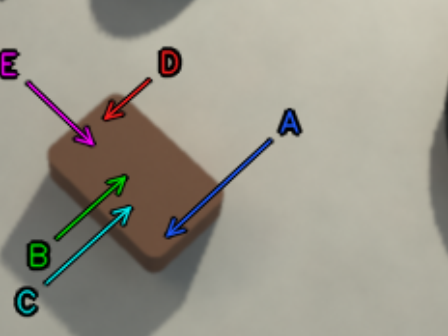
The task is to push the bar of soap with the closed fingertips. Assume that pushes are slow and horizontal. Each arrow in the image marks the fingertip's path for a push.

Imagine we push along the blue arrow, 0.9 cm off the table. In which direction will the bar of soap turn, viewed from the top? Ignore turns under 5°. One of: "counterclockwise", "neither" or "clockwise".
clockwise
